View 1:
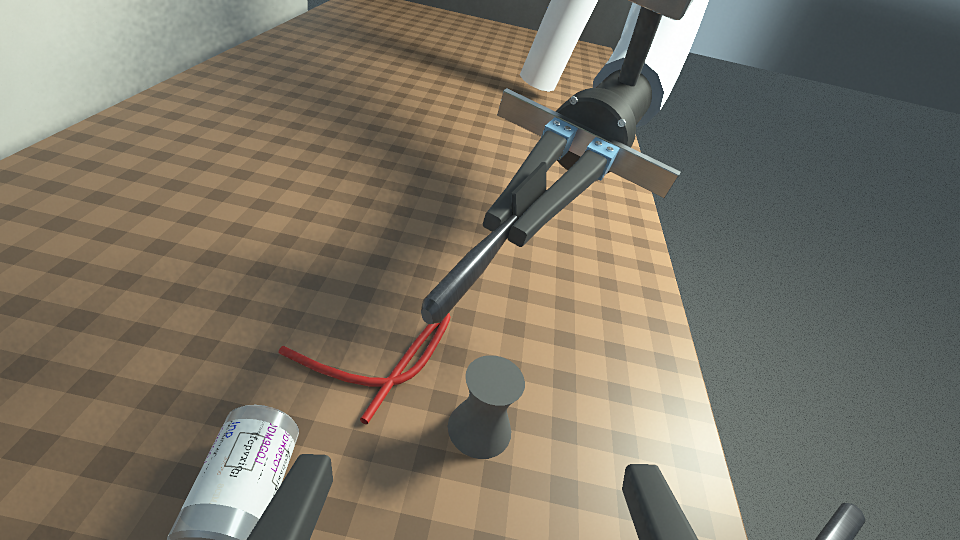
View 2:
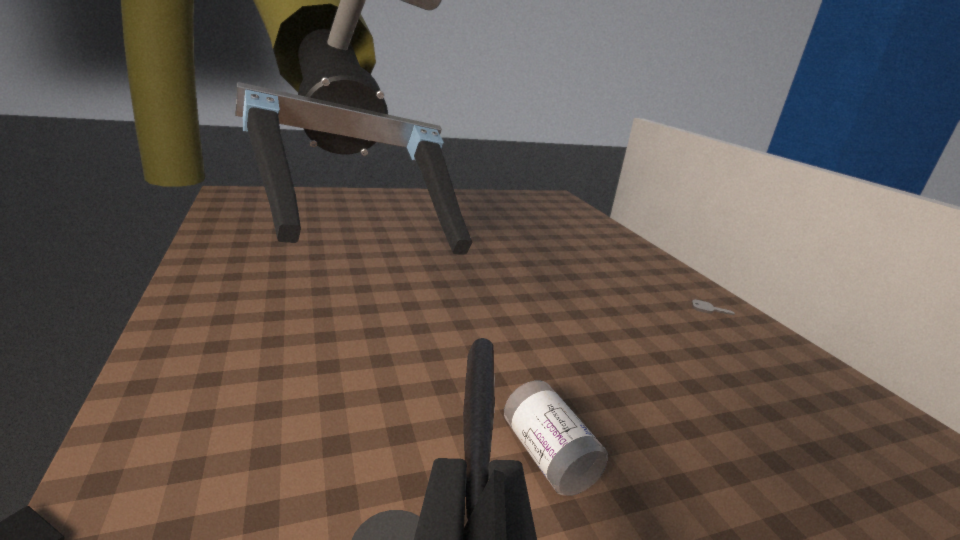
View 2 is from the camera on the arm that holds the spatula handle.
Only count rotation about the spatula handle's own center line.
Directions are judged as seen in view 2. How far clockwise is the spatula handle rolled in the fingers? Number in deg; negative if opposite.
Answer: 19.9

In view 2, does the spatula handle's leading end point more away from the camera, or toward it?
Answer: away

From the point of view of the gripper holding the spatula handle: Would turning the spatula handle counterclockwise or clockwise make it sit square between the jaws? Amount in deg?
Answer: counterclockwise, 19.9°
